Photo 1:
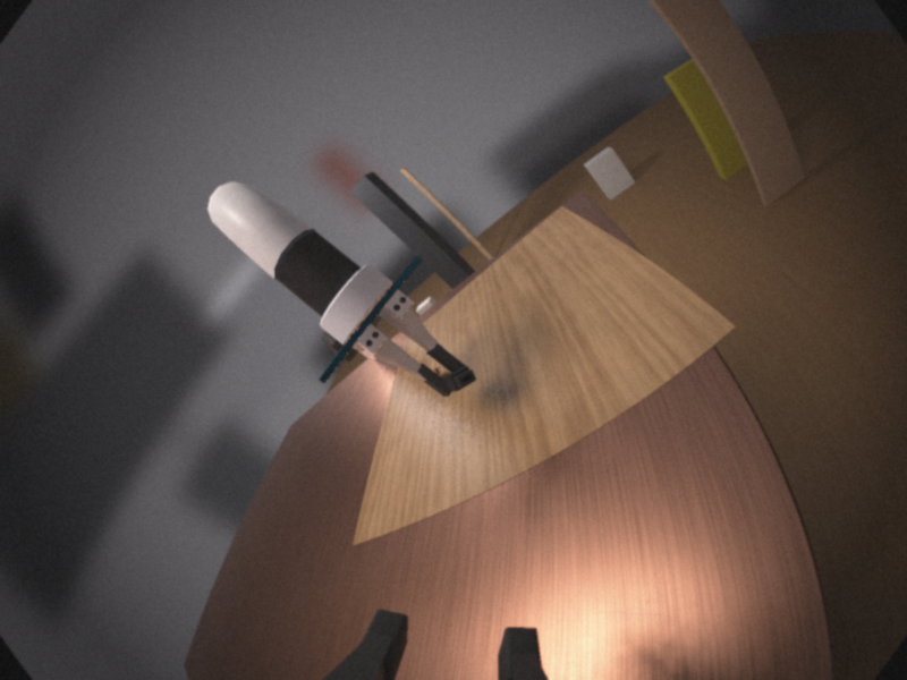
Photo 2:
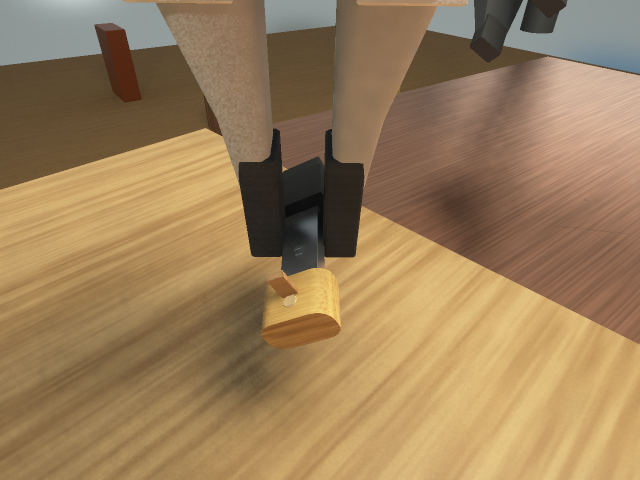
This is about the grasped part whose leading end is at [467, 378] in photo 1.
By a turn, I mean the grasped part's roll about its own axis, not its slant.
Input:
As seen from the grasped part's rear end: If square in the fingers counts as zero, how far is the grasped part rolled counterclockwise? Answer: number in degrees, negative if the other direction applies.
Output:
27
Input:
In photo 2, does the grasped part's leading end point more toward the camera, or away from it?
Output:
Away
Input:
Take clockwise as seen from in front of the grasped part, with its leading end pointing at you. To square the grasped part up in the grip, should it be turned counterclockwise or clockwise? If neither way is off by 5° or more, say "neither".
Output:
Counterclockwise
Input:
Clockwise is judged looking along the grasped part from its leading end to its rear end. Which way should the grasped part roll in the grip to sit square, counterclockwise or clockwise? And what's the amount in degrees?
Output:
Counterclockwise, 27°
